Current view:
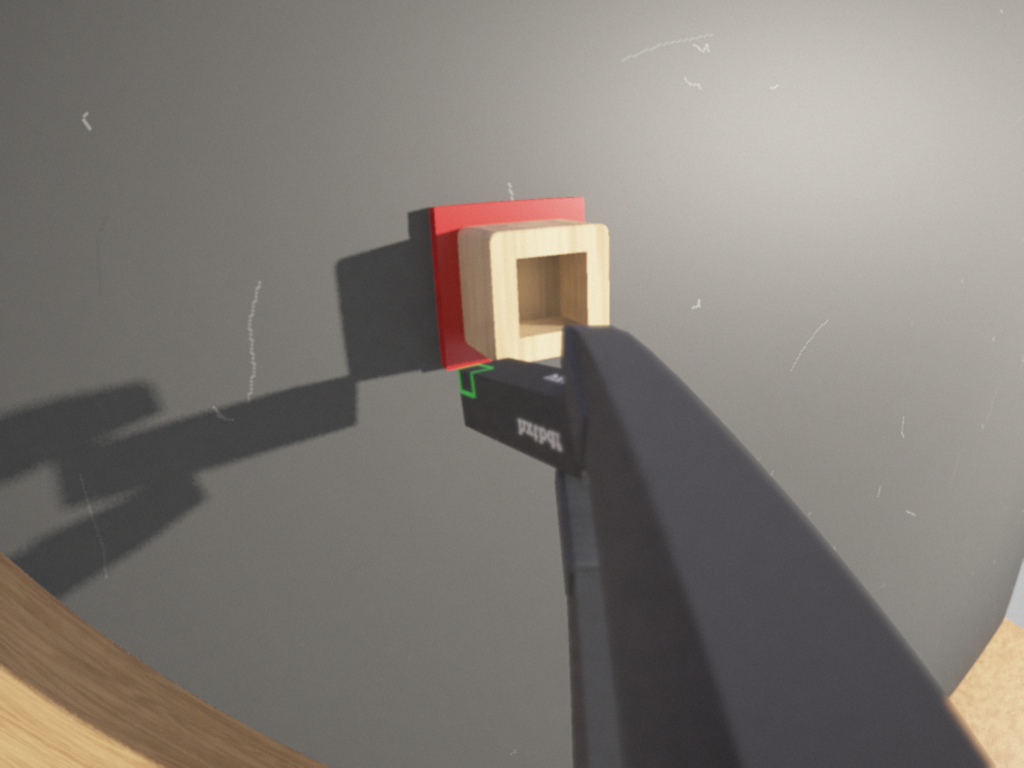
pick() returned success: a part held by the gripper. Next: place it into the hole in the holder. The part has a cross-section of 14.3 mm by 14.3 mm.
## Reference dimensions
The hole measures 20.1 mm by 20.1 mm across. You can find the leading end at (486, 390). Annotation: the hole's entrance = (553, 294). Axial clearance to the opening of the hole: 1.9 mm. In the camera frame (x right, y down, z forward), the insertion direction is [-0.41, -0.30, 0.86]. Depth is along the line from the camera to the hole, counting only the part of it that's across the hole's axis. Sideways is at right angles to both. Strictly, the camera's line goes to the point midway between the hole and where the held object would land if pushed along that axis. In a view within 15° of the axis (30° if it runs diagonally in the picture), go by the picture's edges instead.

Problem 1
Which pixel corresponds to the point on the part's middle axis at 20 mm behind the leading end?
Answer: (529, 405)
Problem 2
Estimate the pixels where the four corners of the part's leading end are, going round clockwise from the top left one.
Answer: (456, 368), (508, 357), (514, 411), (464, 425)
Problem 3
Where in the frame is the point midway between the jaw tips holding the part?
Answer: (584, 411)
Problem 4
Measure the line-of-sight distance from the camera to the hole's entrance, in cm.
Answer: 14.7 cm
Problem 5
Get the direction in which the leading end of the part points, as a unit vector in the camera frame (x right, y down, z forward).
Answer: [-0.51, -0.15, 0.85]
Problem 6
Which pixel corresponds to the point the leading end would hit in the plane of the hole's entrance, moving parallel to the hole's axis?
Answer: (483, 388)
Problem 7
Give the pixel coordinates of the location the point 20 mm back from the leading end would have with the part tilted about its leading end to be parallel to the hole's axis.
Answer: (521, 420)
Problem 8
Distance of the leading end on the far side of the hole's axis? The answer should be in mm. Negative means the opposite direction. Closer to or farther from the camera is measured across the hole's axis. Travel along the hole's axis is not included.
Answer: -4.2
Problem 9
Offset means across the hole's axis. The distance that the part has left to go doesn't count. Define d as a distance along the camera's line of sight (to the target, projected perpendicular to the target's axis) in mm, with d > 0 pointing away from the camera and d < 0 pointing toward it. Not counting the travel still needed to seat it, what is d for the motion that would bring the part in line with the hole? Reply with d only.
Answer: 4.2
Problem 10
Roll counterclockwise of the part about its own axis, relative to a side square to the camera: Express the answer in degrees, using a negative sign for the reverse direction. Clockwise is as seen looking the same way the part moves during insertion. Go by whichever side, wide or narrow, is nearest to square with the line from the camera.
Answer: 28.9
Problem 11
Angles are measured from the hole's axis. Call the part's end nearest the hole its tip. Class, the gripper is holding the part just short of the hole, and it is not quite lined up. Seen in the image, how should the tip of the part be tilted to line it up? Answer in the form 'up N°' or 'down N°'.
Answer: up 10.6°
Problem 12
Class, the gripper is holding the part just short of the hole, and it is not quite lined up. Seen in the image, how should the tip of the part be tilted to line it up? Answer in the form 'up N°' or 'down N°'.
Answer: up 10.6°
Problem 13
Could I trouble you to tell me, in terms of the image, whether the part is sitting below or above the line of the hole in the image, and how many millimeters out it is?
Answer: Below, 29.2 mm
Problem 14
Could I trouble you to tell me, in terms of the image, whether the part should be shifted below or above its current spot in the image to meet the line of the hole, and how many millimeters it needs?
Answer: Above, 29.2 mm
